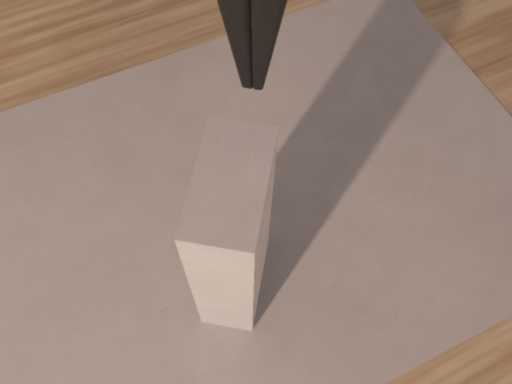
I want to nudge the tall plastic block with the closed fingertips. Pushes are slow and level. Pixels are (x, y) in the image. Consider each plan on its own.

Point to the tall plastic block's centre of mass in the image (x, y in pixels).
[233, 240]

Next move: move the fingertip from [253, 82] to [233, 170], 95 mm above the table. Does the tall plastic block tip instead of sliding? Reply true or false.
true

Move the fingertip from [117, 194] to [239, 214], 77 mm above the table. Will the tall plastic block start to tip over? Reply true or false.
true
